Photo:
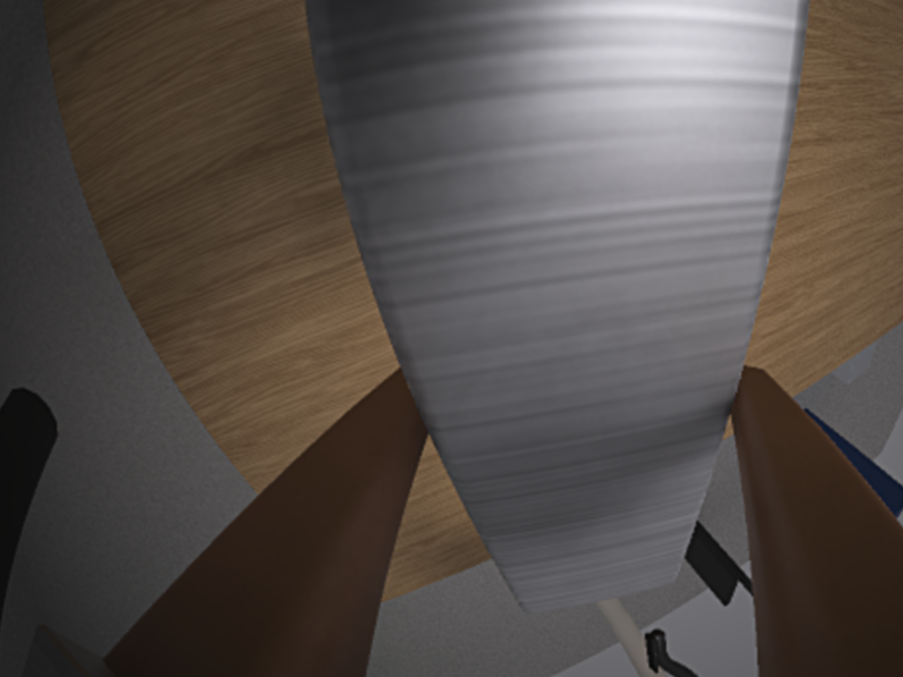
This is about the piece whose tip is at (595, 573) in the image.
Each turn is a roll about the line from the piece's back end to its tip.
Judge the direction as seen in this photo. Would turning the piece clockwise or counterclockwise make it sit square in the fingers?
clockwise
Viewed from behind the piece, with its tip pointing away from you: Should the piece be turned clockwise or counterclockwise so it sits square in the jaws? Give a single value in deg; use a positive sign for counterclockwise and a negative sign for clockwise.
-17
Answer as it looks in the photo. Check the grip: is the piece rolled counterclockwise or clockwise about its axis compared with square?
counterclockwise
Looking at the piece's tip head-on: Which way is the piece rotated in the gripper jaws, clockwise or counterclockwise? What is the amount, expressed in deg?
17 deg clockwise
